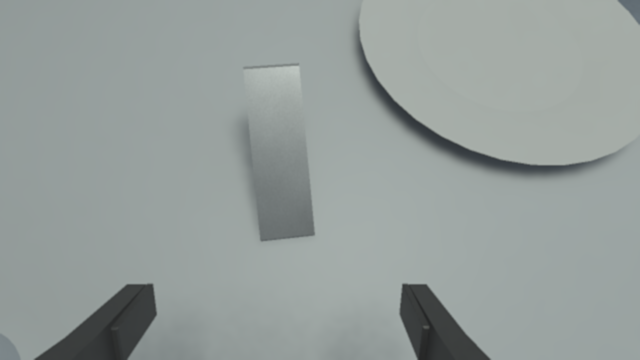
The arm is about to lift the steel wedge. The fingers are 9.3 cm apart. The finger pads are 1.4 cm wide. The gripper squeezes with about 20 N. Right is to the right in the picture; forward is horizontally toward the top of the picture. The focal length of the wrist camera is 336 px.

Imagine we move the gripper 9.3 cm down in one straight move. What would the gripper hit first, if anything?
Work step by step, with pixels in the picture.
Path of the gripper's tip: (279, 298) to (289, 312)
Height above the table: 7.2 cm to -2.1 cm
After 6.7 cm, a finger hits the table at (201, 320).
Answer: The table

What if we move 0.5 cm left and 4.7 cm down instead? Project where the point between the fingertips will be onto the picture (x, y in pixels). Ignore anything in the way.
(276, 307)

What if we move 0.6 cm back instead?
(278, 314)

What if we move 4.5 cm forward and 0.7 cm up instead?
(283, 183)

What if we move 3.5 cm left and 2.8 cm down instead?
(207, 304)

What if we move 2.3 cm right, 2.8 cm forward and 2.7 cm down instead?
(333, 244)

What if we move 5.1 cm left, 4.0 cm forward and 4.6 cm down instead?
(197, 229)
